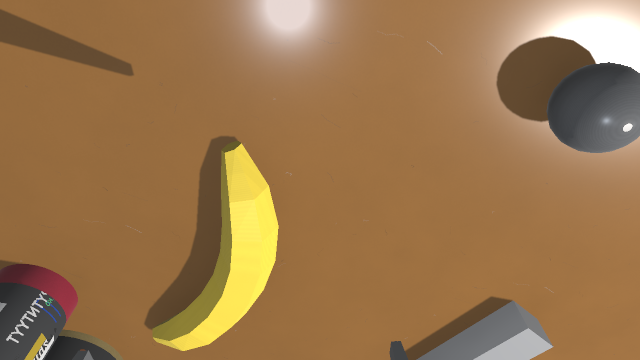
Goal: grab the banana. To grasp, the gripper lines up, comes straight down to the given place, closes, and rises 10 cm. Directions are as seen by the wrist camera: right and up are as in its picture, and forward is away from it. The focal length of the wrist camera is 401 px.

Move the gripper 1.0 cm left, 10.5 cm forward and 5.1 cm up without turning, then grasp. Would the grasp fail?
No.
